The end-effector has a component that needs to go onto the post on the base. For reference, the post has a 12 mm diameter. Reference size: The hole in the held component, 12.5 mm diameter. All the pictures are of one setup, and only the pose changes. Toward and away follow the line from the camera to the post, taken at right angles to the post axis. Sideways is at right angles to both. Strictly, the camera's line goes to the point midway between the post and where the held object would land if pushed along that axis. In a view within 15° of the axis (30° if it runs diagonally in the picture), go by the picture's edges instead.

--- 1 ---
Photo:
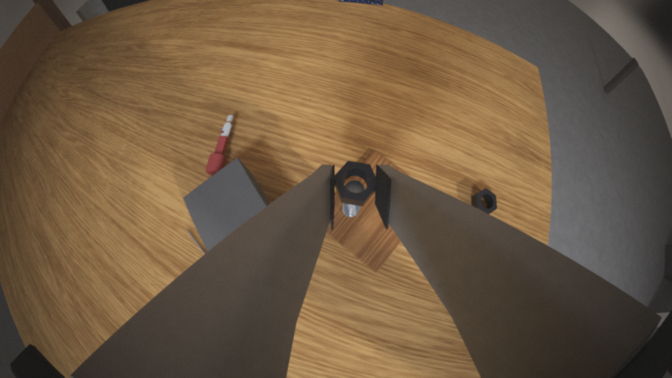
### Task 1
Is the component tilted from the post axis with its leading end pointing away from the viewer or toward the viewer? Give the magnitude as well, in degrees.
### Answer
0°
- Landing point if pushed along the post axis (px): (354, 189)
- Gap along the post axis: 4.2 mm

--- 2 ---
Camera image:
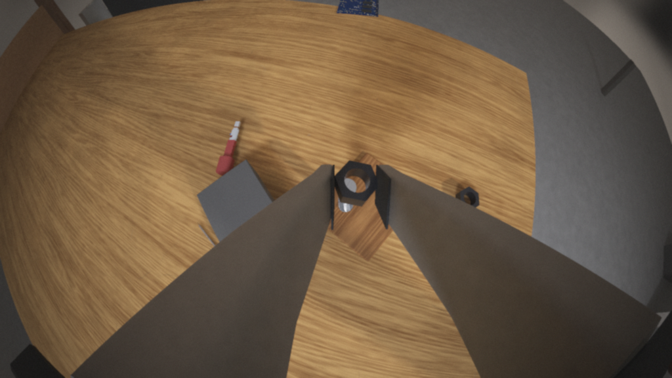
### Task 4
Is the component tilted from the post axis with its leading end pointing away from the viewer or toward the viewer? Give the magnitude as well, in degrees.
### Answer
1° toward
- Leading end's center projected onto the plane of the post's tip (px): (351, 200)
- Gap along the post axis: 25.7 mm

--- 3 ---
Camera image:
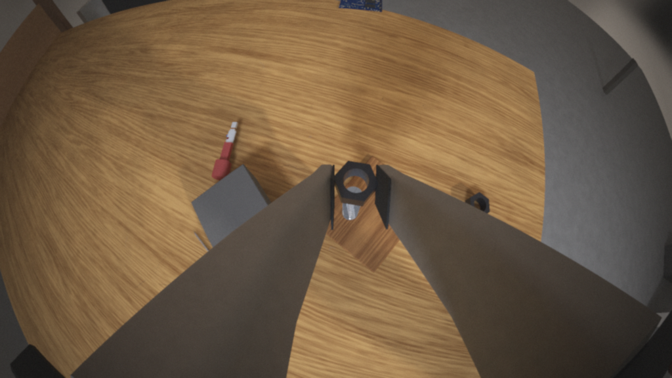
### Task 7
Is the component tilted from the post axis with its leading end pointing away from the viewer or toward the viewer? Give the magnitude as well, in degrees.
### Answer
0°
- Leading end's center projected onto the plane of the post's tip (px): (353, 195)
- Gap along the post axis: 15.3 mm

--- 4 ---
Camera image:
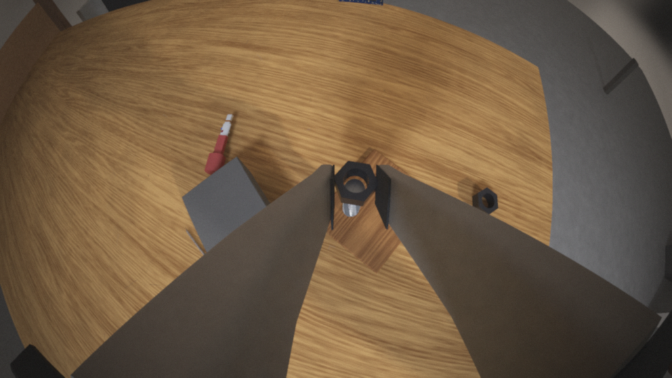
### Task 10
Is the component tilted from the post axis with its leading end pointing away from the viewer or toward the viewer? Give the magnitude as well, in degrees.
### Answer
0°
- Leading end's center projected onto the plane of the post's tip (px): (354, 188)
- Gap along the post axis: 2.5 mm

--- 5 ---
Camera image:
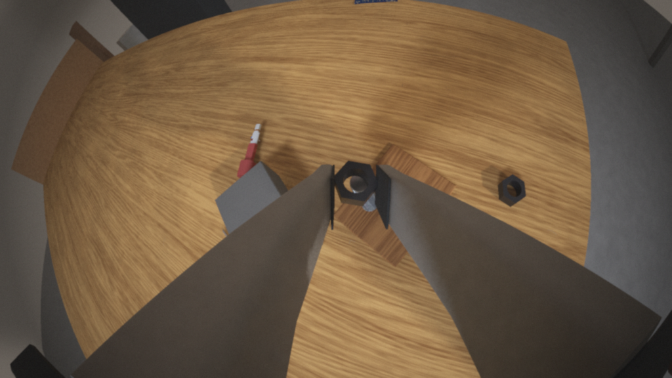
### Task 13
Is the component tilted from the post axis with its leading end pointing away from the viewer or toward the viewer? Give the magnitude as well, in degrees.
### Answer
7° away
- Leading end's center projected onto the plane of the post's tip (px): (356, 190)
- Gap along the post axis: 6.0 mm
